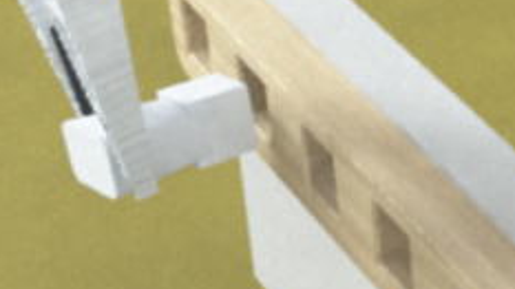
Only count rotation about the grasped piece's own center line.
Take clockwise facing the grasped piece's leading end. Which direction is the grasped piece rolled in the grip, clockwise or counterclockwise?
clockwise
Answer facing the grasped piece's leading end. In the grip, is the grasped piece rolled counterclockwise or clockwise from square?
clockwise
